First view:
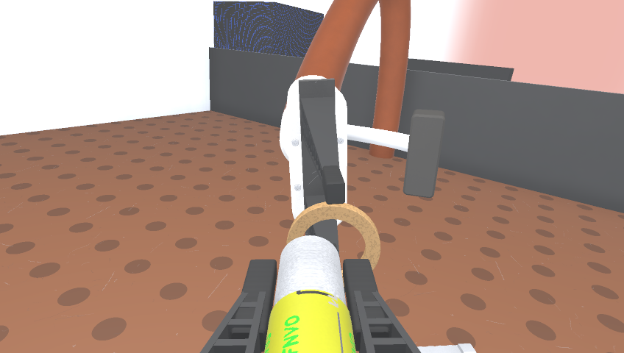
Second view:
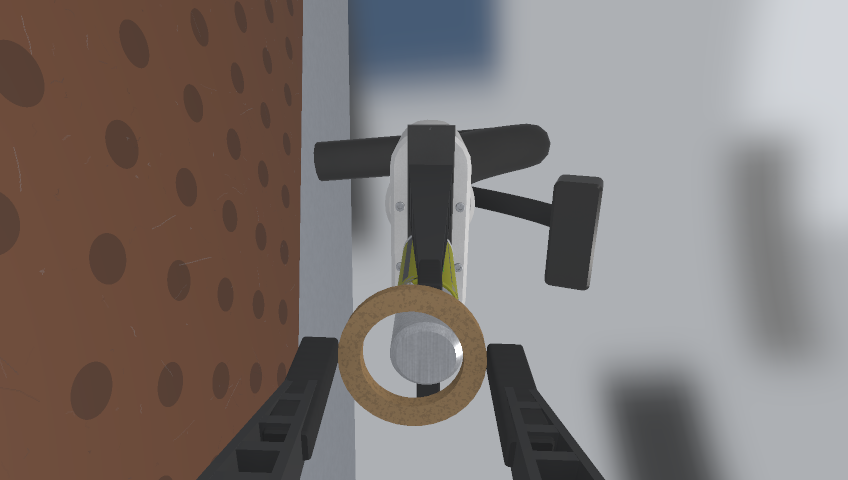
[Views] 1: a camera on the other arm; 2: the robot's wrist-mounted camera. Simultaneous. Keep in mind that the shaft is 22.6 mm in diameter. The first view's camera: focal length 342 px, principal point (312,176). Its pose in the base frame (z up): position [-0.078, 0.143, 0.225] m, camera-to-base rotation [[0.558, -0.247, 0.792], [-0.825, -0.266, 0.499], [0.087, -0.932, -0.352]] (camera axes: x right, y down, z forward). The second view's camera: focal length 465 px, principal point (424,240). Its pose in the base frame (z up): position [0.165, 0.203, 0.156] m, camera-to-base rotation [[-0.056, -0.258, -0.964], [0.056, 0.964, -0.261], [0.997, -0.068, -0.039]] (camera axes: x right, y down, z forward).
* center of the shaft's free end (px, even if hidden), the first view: (309,258)
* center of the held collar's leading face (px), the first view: (332,248)
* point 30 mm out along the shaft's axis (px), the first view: (309,221)
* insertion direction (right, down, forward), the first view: [0.01, 0.35, -0.94]
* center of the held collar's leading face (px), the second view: (412,352)
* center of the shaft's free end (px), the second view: (426,357)
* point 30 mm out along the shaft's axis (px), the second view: (424,427)
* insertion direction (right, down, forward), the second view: [0.01, -0.33, 0.94]
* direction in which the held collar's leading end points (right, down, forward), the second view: [0.04, -0.23, 0.97]
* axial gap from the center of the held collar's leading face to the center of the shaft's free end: 12.2 mm
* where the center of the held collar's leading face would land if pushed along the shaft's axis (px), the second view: (414,329)
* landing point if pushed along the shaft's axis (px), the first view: (334,266)

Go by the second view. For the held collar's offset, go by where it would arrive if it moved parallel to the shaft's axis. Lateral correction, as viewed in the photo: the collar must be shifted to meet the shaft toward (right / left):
Right

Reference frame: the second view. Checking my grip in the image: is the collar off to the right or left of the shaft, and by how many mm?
Left, 3.9 mm

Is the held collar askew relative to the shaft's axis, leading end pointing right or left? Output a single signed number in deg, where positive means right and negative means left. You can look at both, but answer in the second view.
2

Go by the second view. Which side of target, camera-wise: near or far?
Near.

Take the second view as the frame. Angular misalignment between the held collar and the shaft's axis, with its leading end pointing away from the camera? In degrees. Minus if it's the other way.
6

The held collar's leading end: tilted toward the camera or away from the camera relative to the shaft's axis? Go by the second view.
away

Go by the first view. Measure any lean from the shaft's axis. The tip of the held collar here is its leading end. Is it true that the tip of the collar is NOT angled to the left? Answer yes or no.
no

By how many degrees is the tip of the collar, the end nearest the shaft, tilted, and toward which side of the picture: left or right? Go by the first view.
6° to the left
